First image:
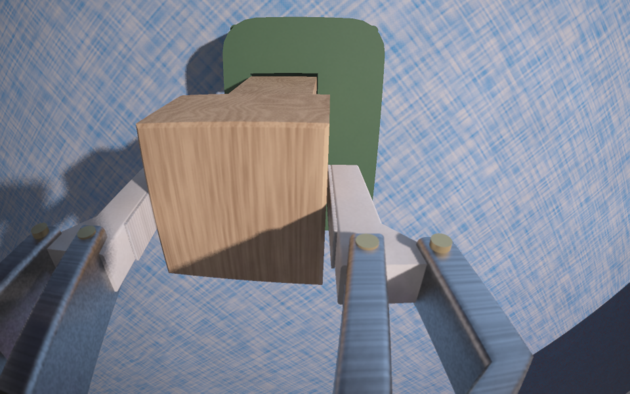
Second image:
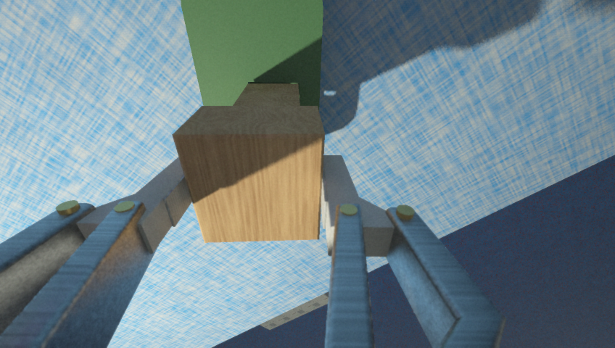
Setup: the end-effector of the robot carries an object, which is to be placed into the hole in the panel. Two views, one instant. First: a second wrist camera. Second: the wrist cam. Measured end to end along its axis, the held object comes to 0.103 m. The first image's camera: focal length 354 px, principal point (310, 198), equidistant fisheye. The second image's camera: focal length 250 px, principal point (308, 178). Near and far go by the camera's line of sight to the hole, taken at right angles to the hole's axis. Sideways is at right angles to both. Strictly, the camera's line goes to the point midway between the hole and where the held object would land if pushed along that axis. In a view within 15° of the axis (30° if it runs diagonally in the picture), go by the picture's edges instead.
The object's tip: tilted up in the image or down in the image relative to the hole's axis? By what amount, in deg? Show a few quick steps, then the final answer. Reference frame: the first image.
Tip at (283, 108)
50 mm back along its center line: (267, 140)
If it were straight, that would be at (274, 137)
The difference has a component of 3.0 px down in the image
At about 2.5 px/mm, that's 3.0 / 2.5 = 1.2 mm
Its tail end leans asin(1.2 / 50) = 1° that way, so its tip points up in the image
Final answer: up, 1 degree

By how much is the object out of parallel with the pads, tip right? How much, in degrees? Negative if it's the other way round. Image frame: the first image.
3
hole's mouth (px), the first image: (284, 105)
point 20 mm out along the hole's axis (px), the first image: (280, 115)
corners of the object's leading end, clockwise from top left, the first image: (250, 76), (316, 76), (315, 139), (253, 137)
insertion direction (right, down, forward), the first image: [0.00, -0.46, 0.89]
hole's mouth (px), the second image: (275, 107)
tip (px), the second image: (274, 108)
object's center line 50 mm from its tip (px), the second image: (268, 137)
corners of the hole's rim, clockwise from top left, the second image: (247, 81), (299, 82), (299, 130), (253, 130)
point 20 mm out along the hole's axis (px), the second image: (271, 117)
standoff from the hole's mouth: 3.3 mm
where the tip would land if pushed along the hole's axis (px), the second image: (275, 106)
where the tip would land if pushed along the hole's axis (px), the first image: (284, 106)
